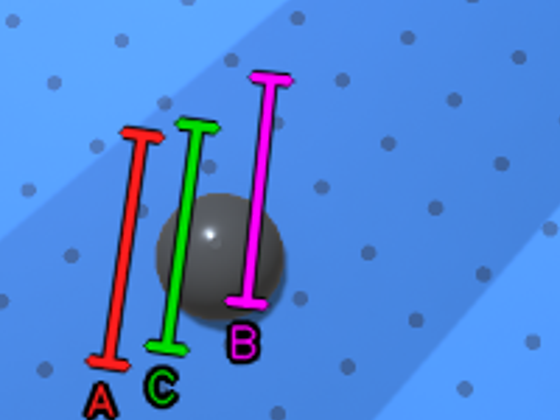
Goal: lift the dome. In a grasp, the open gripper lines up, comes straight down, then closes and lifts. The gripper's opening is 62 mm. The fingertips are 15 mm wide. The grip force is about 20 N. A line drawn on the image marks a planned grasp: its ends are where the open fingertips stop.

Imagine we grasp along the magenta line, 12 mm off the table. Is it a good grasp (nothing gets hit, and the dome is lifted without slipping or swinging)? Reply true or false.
false
